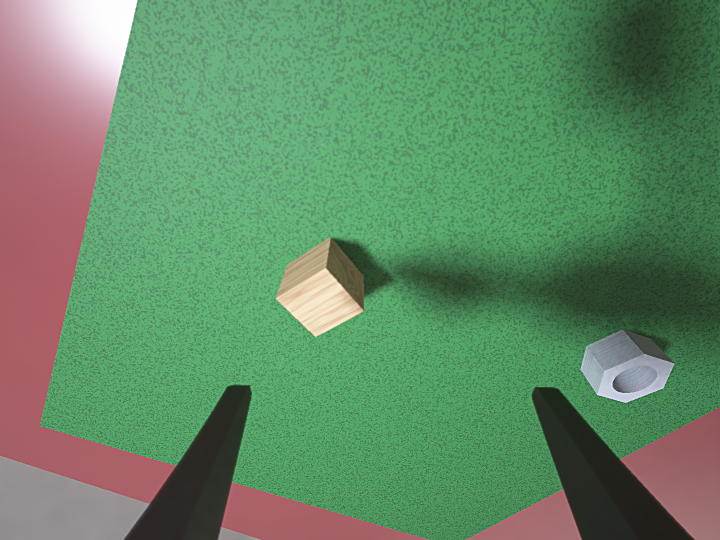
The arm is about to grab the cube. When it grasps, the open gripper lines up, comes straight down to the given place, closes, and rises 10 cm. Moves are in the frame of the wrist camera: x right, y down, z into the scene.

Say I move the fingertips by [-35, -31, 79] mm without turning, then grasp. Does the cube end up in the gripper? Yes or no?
Yes

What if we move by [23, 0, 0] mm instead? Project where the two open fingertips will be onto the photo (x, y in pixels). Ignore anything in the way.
[323, 388] and [605, 391]

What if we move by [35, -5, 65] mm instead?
[360, 335] and [538, 337]

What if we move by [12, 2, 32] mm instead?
[305, 367] and [525, 368]

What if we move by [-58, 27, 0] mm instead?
[66, 474] and [347, 476]
